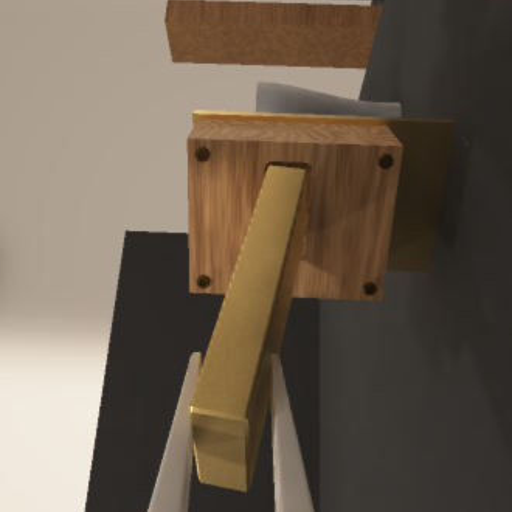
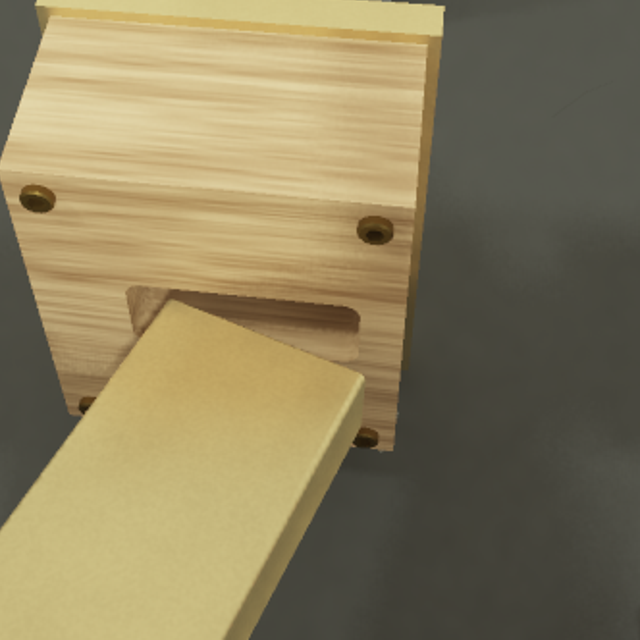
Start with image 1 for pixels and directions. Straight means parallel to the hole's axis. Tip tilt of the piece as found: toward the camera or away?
As found, the tip is tilted 18° toward the camera.

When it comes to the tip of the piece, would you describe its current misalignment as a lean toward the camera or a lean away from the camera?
Toward

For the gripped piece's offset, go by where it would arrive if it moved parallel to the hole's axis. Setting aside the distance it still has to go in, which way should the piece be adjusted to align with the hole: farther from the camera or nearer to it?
Farther

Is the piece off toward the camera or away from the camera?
toward the camera

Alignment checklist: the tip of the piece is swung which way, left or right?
right

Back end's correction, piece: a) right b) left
a

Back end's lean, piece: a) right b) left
b
